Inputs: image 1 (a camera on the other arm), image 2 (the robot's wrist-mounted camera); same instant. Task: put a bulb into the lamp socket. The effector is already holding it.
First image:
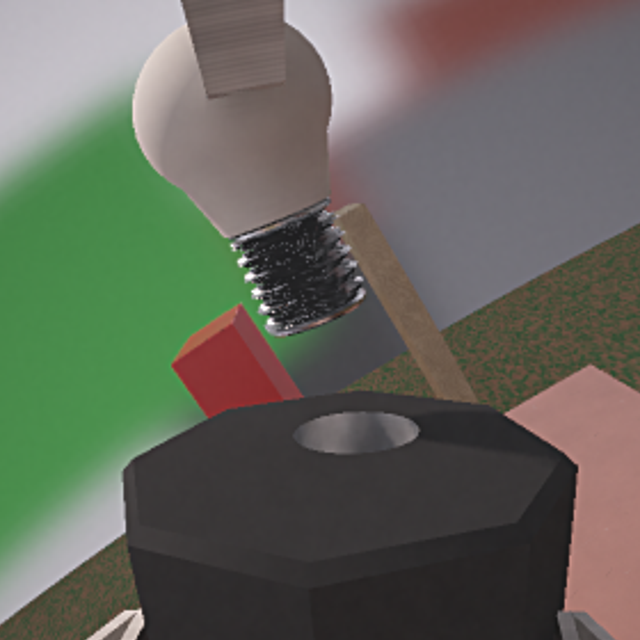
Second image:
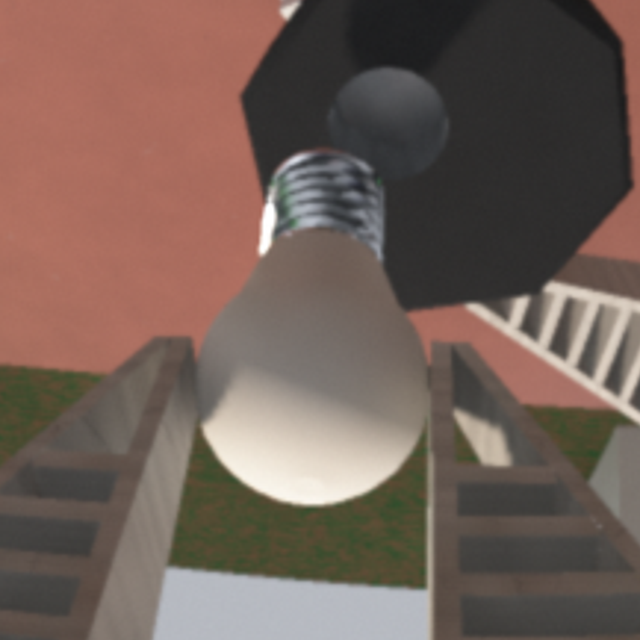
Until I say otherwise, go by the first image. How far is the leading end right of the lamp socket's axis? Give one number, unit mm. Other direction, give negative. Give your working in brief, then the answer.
Leading end at [318, 314], lamp socket at [356, 431]
Gap along the axis ≈ 11.9 mm
Pushed straight in, it lands at [323, 417]
Its miss has a component of 32.1 px left
Scale that way ≈ 9.01 px/mm
Offset = 32.1 / 9.01 = 3.6 mm
Answer: -3.6
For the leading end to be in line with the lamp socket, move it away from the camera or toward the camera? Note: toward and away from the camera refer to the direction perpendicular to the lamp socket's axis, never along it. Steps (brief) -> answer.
The first image: leading end at [318, 314], lamp socket at [356, 431]
The second image: leading end at [326, 190], lamp socket at [388, 125]
Let g be the gap along the axis, d the offset away from the first image's camera, and s the offset to the right in the first image
s ≈ -3.6 mm
In the first image it looks 13.1 mm out along the axis: 0.94 g + 0.33 d + 0.01 s = 13.1
In the second image it looks -5.6 mm across the axis (right is positive): -1.0 d = -5.6
Solving: g = 12.0 mm, d = 5.6 mm
Answer: toward
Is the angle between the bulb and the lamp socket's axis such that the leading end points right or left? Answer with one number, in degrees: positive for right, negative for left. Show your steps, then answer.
Leading end at [318, 314]
20 mm back along its center line: [249, 147]
If it were straight, that would be at [312, 133]
The difference has a component of 62.4 px left
At about 9.69 px/mm, that's 62.4 / 9.69 = 6.4 mm
Its rear end leans asin(6.4 / 20) = 19° that way, so its leading end points right
Answer: 19
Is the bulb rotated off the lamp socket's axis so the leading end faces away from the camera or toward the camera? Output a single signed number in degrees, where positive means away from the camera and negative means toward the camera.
3
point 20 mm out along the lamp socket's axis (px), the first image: [350, 245]
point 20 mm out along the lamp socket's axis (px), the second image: [380, 195]
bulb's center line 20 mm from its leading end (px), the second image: [315, 340]
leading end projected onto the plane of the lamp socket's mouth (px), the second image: [336, 149]
